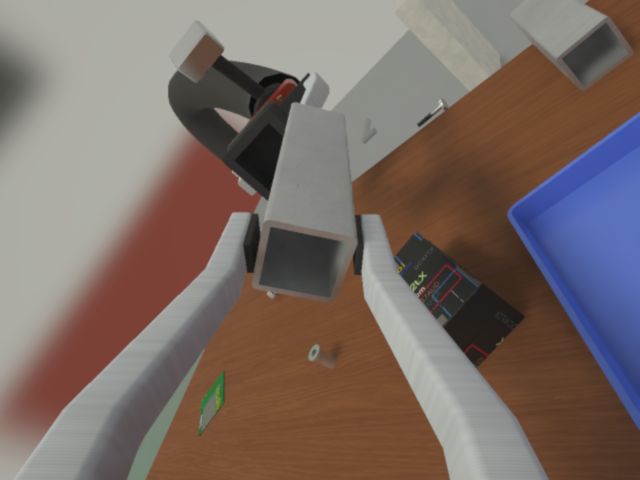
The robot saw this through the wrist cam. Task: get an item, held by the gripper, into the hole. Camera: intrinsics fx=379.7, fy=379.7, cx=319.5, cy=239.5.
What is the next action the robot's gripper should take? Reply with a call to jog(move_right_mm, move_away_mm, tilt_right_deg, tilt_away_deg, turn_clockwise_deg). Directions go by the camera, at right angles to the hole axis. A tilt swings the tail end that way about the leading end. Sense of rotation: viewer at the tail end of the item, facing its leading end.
jog(-21.9, 19.8, 1, -8, 32)
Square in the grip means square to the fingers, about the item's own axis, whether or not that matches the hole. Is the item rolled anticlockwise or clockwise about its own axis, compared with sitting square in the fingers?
Clockwise
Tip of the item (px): [312, 134]
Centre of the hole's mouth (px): [270, 160]
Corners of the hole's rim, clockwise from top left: [268, 122], [307, 160], [273, 194], [234, 160]
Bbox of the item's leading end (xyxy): [282, 101, 345, 163]
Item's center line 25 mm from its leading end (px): [311, 152]
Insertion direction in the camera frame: [-0.03, -0.49, 0.87]
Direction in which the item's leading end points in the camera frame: [0.02, -0.60, 0.80]
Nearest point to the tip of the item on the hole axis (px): [270, 161]
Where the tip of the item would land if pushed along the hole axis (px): [312, 133]
